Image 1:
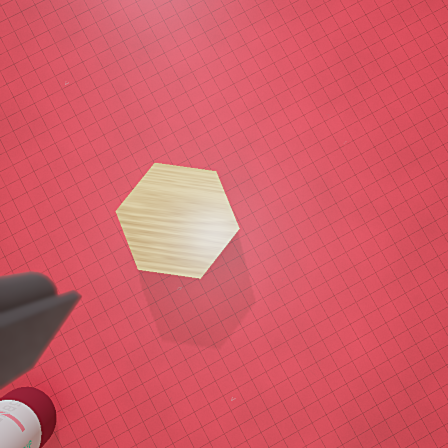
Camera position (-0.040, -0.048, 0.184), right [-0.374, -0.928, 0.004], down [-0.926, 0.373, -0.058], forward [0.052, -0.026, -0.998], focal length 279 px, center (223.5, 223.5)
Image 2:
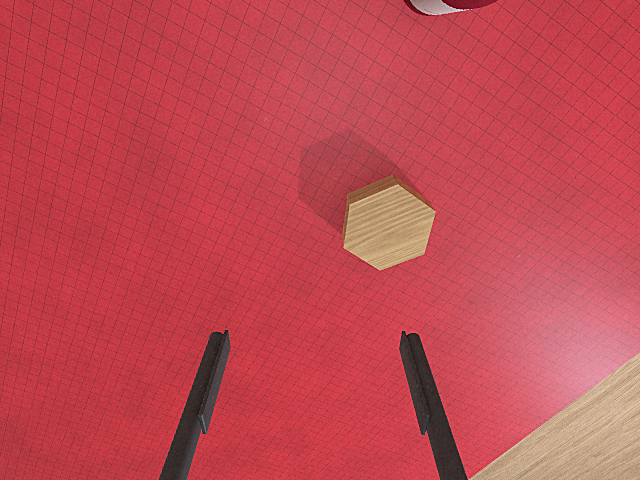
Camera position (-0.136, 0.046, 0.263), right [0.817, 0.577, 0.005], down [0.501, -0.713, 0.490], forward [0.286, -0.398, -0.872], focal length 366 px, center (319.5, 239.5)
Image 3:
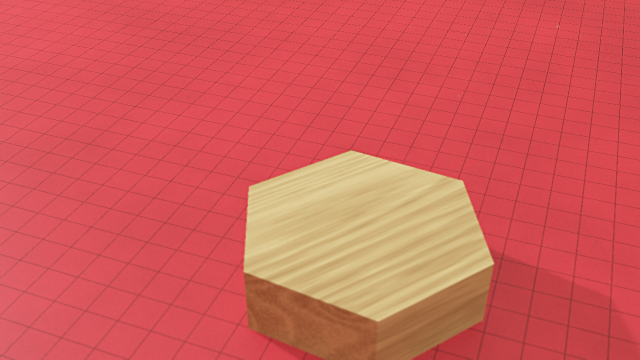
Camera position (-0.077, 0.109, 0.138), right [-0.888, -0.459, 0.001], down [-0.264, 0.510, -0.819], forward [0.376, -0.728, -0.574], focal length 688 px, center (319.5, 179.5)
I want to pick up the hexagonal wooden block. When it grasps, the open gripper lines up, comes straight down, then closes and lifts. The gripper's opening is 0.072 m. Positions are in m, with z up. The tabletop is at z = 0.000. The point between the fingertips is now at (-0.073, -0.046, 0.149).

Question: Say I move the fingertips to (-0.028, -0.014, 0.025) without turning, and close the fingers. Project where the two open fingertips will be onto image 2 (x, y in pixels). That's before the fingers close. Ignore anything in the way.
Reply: (343, 212) and (443, 213)

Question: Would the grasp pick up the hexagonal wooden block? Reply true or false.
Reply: false

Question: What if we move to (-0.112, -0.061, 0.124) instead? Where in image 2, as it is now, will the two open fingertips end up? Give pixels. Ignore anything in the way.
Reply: (151, 282) and (306, 283)

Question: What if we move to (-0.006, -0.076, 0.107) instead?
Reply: (318, 363) and (436, 364)

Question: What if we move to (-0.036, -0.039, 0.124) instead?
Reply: (312, 326) and (455, 326)

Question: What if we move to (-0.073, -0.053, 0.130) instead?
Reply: (231, 318) and (382, 319)

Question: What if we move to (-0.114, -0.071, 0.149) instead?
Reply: (113, 332) and (286, 333)

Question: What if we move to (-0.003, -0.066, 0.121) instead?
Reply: (333, 377) and (460, 378)

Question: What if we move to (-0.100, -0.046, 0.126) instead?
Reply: (186, 277) and (345, 278)

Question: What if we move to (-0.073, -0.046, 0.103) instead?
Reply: (247, 276) and (383, 277)
